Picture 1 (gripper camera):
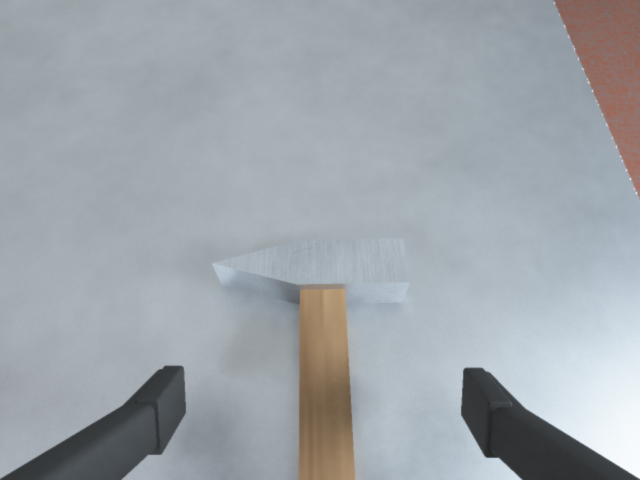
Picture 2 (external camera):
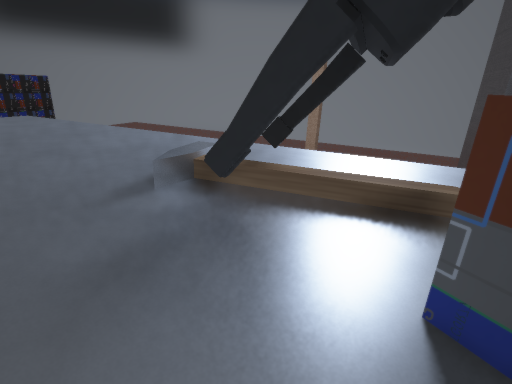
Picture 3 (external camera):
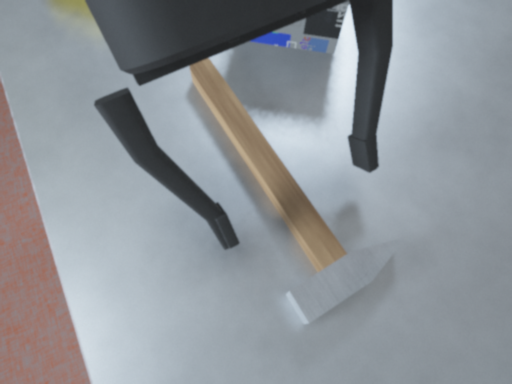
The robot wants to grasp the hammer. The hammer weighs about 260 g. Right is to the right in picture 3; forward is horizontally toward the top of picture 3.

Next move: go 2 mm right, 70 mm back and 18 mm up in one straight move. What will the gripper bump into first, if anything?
Nothing
